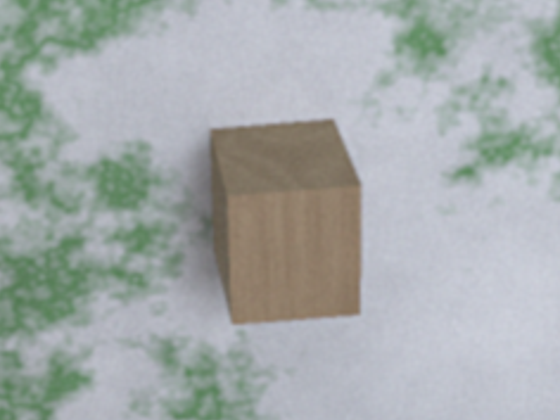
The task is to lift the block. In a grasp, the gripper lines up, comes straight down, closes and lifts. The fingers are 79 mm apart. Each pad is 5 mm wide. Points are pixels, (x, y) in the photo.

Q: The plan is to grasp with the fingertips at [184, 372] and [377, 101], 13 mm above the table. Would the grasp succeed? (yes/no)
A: yes
